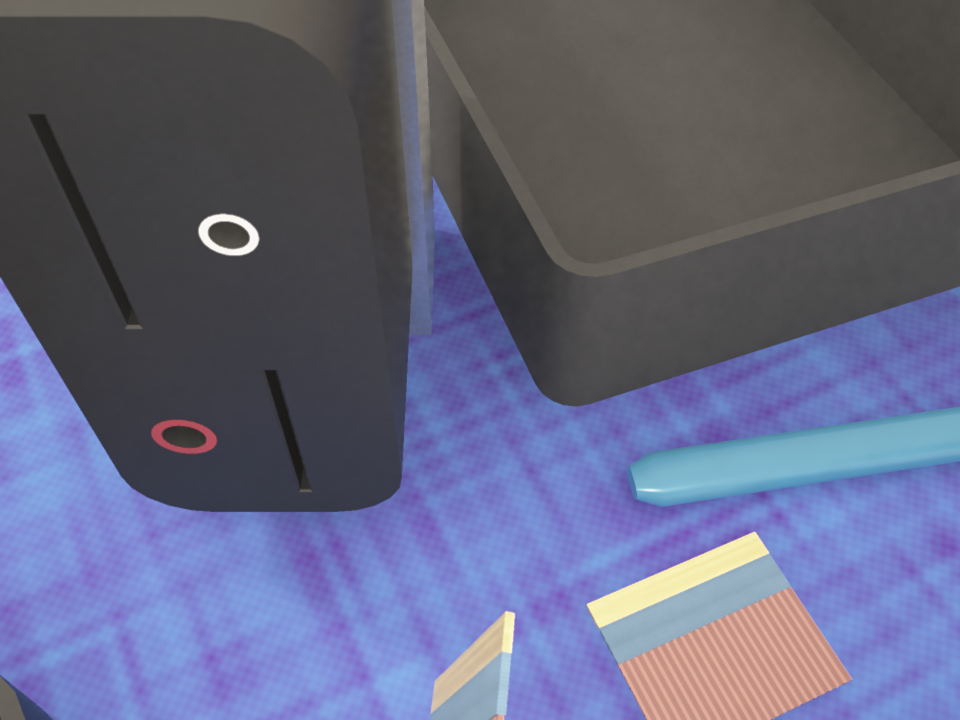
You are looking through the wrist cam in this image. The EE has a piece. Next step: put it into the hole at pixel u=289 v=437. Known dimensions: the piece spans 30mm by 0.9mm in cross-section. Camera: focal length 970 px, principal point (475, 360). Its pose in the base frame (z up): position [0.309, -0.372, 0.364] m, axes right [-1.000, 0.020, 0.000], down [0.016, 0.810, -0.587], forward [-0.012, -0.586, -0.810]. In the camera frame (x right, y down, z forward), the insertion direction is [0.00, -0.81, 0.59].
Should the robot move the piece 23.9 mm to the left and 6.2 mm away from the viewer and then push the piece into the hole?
Not yet. Swing the piece's back end 6 degrees to the right and 3 degrees toward the viewer, pivoting on its leading end. Twist it 16 degrees anticlockwise, as seen from its back end. Then make that move, and push it straight in.

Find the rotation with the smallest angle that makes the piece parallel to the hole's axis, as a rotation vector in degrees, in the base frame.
[3, 0, 6]

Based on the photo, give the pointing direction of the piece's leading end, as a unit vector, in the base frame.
[-0.12, -0.99, 0.04]

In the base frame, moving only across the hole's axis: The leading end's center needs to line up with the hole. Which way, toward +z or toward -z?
-z

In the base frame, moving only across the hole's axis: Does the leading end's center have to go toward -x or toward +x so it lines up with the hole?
+x

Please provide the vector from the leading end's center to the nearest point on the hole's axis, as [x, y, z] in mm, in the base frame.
[24.5, -0.5, -3.4]

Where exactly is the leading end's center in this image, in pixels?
(470, 650)

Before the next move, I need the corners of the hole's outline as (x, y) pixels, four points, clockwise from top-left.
(263, 371), (275, 371), (310, 491), (300, 491)

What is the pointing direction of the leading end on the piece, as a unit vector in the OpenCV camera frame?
[0.10, -0.83, 0.55]

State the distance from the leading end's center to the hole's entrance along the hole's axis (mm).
30.3 mm

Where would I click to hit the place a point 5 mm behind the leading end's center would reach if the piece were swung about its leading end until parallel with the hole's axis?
(470, 695)

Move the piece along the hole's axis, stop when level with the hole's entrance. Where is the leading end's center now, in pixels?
(471, 423)
